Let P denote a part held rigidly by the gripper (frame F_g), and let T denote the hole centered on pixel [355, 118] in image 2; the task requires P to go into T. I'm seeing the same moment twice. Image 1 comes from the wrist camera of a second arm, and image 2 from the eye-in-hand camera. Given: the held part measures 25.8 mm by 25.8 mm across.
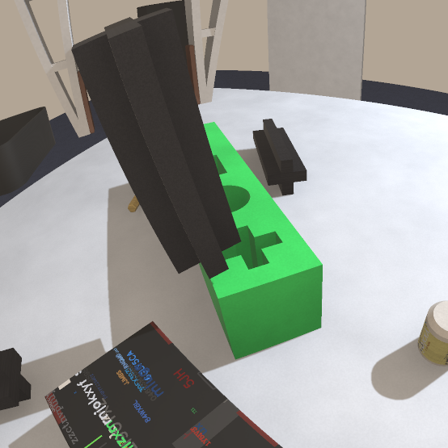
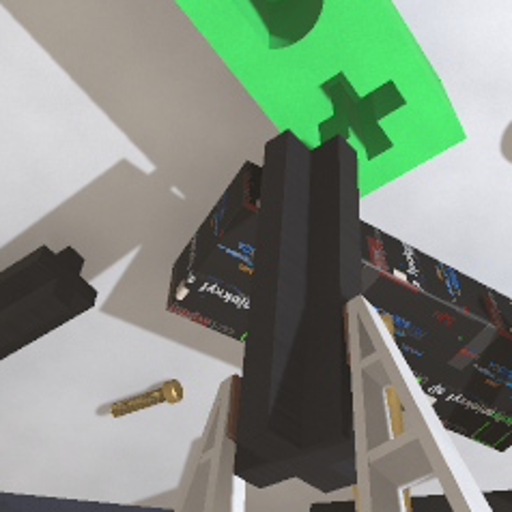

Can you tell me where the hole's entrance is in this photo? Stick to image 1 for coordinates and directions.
(247, 245)

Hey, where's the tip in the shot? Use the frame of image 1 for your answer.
(206, 251)

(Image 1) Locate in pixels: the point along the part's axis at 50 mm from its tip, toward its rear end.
(157, 134)

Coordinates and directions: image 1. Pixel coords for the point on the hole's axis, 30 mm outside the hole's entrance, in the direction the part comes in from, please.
(239, 177)

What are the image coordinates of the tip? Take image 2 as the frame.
(308, 165)

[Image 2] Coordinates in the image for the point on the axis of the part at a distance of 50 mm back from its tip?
(303, 319)

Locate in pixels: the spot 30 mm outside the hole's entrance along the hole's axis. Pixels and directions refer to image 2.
(368, 179)

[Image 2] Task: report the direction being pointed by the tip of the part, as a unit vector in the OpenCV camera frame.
[0.03, -0.72, 0.70]

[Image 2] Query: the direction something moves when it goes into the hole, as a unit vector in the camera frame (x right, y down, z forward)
[-0.04, -0.58, 0.81]

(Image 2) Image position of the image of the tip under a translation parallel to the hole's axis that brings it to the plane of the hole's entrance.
(307, 155)

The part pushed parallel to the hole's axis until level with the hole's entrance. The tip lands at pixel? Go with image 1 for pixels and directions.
(209, 261)

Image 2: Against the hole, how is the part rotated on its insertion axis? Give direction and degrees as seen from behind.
Anticlockwise 5°

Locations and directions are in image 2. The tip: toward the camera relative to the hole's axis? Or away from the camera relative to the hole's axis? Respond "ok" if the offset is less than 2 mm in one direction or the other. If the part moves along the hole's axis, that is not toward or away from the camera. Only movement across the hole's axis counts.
away

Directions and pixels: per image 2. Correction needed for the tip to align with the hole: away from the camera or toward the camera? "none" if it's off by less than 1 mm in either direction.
toward

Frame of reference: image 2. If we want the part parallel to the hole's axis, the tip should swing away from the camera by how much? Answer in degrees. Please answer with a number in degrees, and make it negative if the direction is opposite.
9

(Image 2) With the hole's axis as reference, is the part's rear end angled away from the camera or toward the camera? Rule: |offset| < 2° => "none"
away

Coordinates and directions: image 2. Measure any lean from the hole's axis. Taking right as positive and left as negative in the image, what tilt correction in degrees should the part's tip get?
-6°

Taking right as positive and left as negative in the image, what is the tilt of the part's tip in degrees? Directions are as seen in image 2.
6°

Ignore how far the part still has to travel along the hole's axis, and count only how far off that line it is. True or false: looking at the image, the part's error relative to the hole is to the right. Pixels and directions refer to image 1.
False

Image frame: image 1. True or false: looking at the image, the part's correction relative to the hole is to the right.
True
